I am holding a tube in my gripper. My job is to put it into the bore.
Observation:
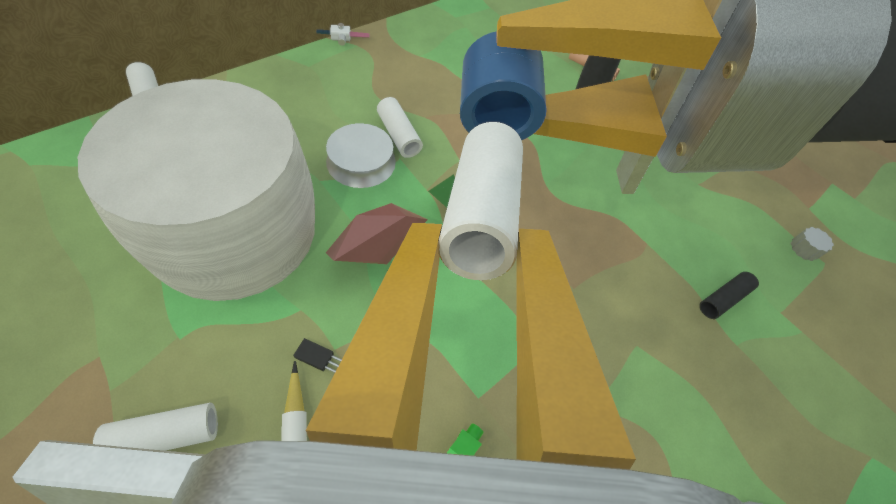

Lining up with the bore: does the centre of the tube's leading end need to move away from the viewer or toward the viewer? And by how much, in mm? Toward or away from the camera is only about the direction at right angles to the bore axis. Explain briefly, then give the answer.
Leading end at (493, 149), bore at (502, 115)
Gap along the axis ≈ 17.1 mm
Pushed straight in, it lands at (493, 110)
Its miss has a component of 5.6 px toward the viewer
Scale that way ≈ 2.3 px/mm
Offset = 5.6 / 2.3 = 2.4 mm
Answer: 2.4 mm away

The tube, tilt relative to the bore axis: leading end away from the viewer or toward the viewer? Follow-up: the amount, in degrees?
20° away

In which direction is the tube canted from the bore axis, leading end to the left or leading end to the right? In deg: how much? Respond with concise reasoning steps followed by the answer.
Leading end at (493, 149)
30 mm back along its center line: (484, 205)
If it were straight, that would be at (492, 232)
The difference has a component of 7.4 px to the left
At about 3.74 px/mm, that's 7.4 / 3.74 = 2.0 mm
Its tail end leans asin(2.0 / 30) = 4° that way, so its leading end points to the right
Answer: 4° right

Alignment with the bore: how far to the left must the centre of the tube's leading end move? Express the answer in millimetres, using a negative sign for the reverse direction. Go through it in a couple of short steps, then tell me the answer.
Leading end at (493, 149), bore at (502, 115)
Gap along the axis ≈ 17.1 mm
Pushed straight in, it lands at (493, 110)
Its miss has a component of 9.1 px to the left
Scale that way ≈ 3.06 px/mm
Offset = 9.1 / 3.06 = 3.0 mm
Answer: -3.0
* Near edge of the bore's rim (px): (502, 93)
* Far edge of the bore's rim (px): (502, 135)
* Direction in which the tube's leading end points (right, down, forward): [0.15, -0.65, 0.74]
